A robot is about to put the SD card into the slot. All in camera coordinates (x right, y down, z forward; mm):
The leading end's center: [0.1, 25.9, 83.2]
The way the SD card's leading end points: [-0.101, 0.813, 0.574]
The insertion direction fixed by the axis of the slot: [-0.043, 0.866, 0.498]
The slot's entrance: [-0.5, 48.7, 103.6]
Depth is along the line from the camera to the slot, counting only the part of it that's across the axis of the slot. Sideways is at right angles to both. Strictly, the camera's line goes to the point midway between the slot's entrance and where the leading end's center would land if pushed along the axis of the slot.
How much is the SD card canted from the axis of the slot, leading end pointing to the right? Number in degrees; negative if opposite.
-3.6

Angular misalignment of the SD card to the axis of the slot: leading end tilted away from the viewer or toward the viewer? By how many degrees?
5.1° away

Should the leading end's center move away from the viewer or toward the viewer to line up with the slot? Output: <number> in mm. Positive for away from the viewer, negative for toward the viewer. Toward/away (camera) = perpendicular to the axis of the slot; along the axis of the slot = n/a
6.3
